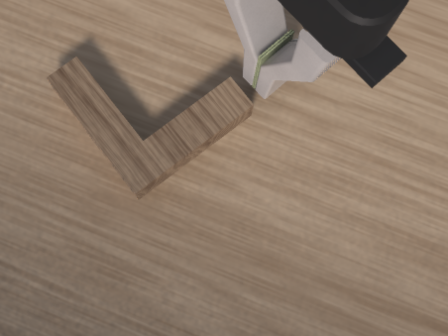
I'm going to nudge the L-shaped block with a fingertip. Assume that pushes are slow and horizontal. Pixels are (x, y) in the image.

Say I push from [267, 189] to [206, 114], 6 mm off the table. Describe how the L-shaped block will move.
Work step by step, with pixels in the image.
In the image, it goes mostly up.
The center of mass is at [146, 128].
The push's line passes right of the center of mass.
Pushing up, right of the center of mass, turns it counterclockwise.
Answer: It slides, and turns counterclockwise by about 20° (seen from above).
